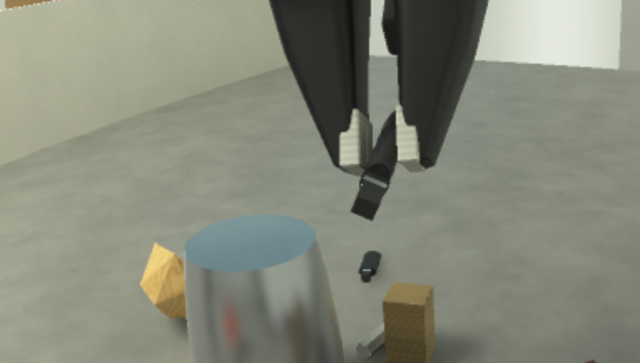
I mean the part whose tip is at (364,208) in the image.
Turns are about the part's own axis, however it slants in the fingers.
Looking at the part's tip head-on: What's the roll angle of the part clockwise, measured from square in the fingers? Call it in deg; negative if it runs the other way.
30
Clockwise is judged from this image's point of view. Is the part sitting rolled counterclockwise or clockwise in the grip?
clockwise
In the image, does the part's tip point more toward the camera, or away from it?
toward
